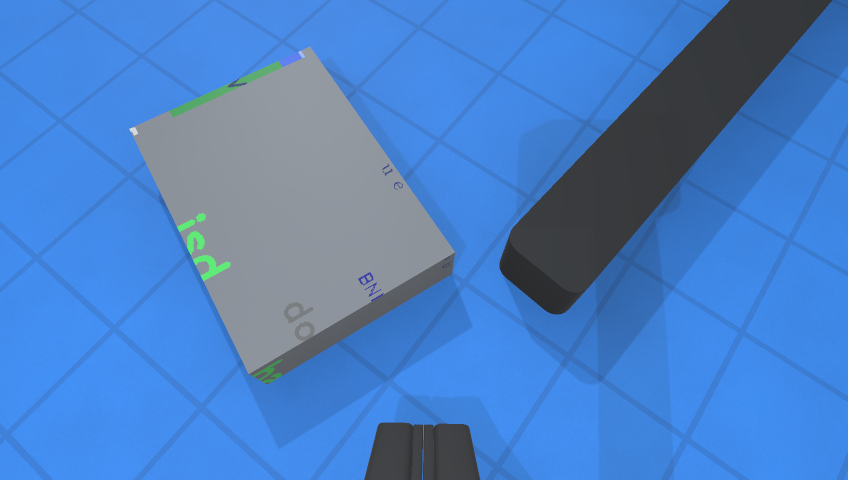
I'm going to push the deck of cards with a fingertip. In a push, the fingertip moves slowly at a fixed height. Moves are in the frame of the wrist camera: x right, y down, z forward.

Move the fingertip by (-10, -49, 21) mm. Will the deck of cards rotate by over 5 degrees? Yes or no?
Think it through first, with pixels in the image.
The push goes from (423, 448) to (389, 257).
In the image, it goes mostly up.
The center of mass is at (290, 201). Projected to the push's height, it's at (288, 196).
The push's line passes right of the center of mass.
Pushing up, right of the center of mass, turns it counterclockwise.
Answer: Yes
